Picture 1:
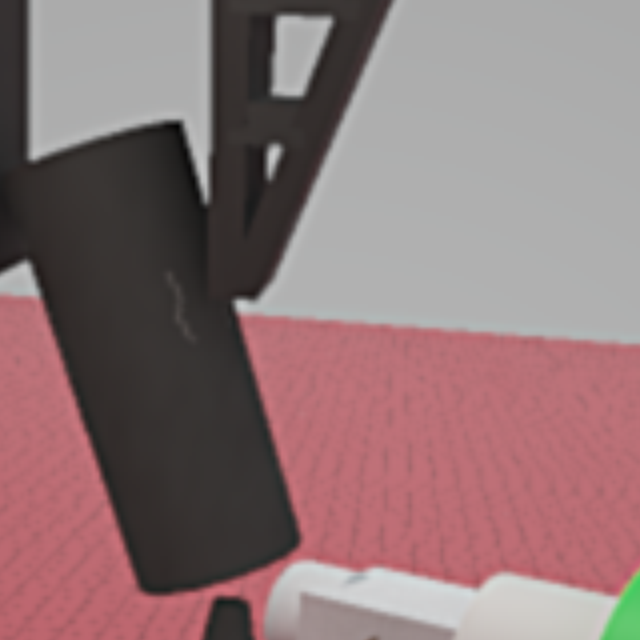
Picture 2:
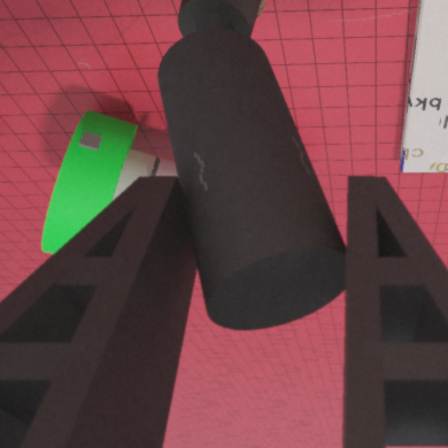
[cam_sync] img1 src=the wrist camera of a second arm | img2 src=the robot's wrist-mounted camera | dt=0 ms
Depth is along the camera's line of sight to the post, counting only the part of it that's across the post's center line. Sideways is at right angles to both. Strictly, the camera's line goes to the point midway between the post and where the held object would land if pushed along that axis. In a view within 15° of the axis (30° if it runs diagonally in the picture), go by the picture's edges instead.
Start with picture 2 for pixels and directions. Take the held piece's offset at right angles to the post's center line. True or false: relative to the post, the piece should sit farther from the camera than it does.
False
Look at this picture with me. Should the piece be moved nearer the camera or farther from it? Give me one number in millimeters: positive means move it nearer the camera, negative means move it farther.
+0.8 mm
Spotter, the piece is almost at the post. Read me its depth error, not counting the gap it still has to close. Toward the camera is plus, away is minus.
-0.8 mm
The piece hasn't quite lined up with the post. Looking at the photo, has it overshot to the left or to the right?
It has overshot to the right.
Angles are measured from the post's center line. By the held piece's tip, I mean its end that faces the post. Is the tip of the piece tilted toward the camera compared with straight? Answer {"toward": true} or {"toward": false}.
{"toward": false}
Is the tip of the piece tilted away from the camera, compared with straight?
Yes
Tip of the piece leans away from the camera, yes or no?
Yes
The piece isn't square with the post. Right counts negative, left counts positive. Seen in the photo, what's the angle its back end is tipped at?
-18°
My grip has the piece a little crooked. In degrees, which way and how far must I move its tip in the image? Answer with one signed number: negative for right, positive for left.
-18°
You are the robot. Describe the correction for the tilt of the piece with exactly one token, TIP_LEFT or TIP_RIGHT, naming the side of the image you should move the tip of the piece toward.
TIP_RIGHT
